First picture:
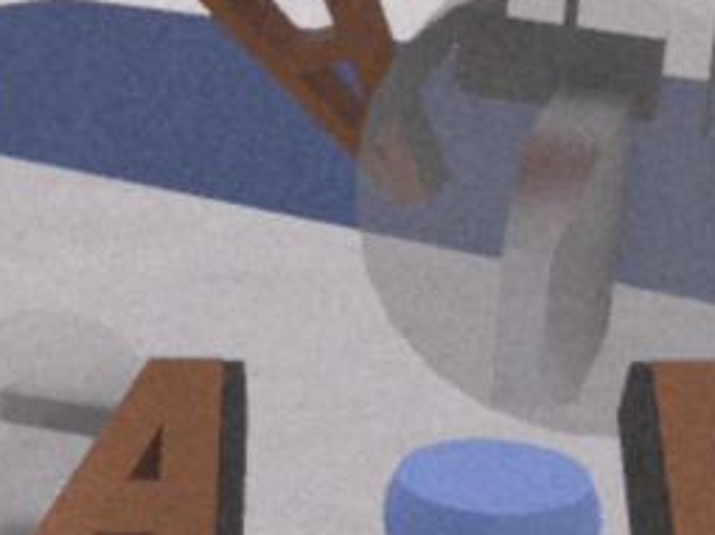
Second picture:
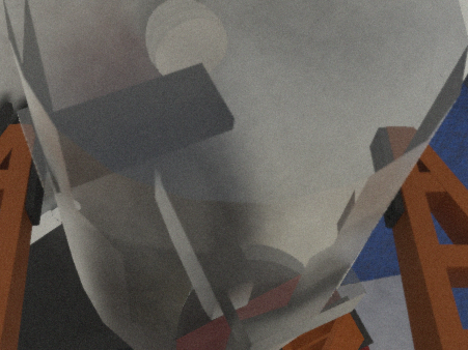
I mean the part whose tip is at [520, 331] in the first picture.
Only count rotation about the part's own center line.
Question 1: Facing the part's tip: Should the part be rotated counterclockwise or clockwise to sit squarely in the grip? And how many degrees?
24° counterclockwise
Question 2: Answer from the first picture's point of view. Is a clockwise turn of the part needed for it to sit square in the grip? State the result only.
No
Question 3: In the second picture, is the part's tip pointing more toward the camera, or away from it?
Away
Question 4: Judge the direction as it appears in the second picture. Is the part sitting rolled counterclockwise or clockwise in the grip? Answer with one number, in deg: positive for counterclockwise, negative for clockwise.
24
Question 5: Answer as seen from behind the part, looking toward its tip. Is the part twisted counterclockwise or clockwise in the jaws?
Counterclockwise
